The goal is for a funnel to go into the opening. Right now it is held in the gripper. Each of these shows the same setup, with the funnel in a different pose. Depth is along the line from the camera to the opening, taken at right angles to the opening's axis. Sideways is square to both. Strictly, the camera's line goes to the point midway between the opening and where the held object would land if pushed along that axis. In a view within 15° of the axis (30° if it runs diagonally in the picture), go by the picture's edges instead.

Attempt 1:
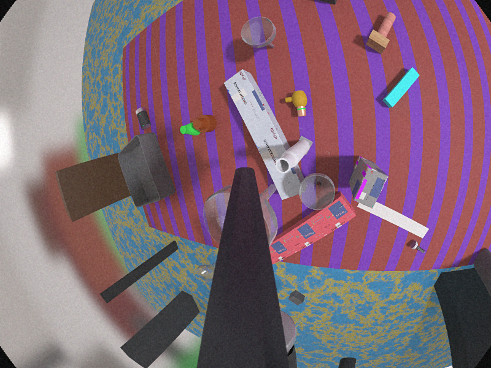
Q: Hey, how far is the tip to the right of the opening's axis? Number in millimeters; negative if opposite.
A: 1
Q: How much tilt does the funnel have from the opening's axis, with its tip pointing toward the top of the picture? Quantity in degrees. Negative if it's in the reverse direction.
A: -1
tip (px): [273, 187]
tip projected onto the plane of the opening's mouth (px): [283, 176]
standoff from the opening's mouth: 29 mm

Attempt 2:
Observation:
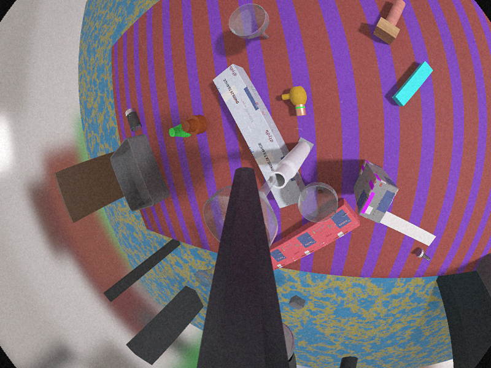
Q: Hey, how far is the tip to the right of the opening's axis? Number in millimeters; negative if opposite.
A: -3
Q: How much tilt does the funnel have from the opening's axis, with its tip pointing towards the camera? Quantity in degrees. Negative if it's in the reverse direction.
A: 3
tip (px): [273, 179]
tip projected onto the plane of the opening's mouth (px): [273, 179]
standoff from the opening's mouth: 0 mm

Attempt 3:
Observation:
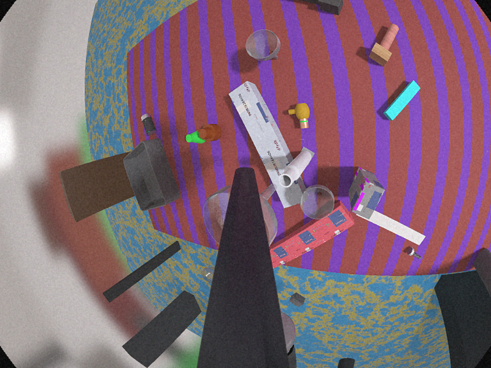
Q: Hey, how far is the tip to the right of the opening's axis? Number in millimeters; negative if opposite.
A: 0
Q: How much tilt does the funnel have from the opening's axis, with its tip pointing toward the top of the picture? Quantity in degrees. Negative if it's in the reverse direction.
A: 0
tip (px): [273, 186]
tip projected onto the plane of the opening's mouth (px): [286, 173]
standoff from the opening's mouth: 36 mm

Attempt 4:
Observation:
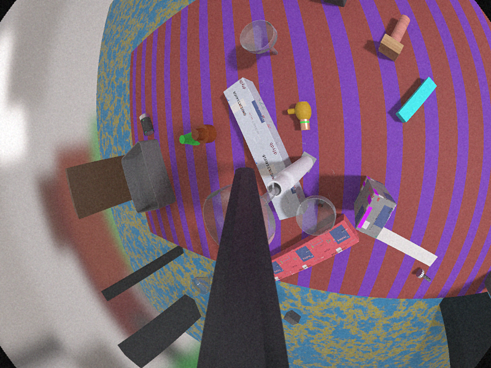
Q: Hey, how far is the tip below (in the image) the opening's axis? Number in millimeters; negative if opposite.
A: 1
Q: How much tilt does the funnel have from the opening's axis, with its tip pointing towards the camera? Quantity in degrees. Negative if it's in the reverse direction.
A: 0
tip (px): [275, 190]
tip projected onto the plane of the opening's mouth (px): [276, 189]
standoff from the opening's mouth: 1 mm

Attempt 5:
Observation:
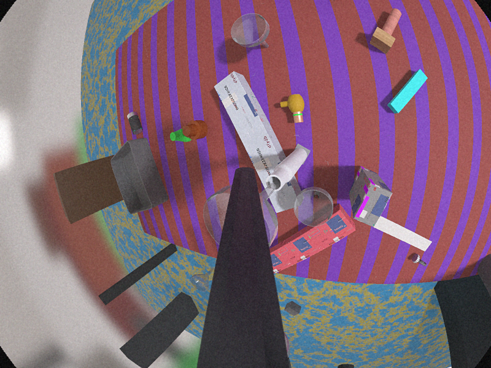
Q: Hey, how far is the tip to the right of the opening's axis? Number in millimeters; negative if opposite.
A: 0
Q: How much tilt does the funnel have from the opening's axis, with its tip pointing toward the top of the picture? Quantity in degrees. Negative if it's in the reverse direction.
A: 0
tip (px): [272, 186]
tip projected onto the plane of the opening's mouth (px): [273, 185]
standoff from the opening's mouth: 3 mm
